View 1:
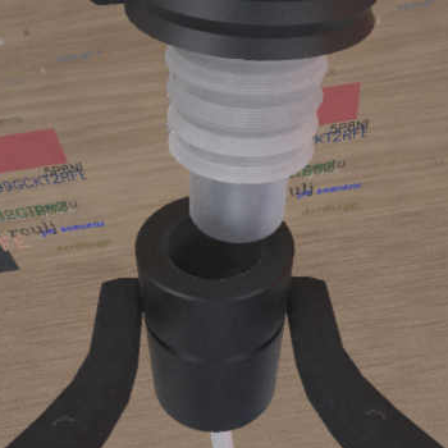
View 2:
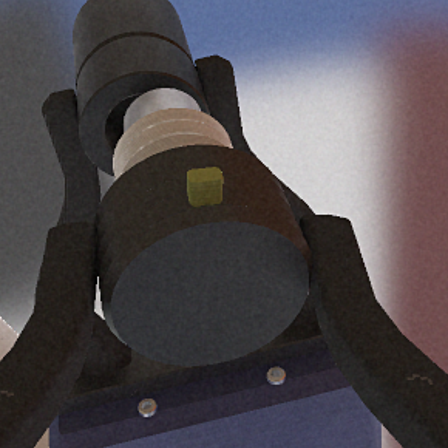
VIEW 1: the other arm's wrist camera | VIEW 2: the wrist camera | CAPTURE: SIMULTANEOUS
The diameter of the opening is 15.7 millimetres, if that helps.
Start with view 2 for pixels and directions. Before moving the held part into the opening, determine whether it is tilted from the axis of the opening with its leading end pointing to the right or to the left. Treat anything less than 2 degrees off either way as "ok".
ok
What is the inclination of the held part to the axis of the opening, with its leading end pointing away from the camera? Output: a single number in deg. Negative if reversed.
2
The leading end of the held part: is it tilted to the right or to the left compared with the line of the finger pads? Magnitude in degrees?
8 degrees left
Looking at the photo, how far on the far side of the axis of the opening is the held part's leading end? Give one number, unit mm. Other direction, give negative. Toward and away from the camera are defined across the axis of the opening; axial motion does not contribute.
-3.2
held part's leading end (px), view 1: (236, 214)
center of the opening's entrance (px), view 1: (215, 241)
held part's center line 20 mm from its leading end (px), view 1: (244, 94)
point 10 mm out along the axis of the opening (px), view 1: (215, 190)
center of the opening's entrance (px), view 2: (146, 131)
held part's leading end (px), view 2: (162, 122)
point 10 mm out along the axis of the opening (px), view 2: (151, 162)
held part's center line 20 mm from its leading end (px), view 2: (180, 185)
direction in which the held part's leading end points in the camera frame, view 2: [-0.18, -0.65, 0.74]
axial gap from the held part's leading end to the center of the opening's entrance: 2.9 mm
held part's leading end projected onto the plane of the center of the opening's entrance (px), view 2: (160, 113)
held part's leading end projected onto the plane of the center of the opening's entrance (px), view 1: (236, 228)
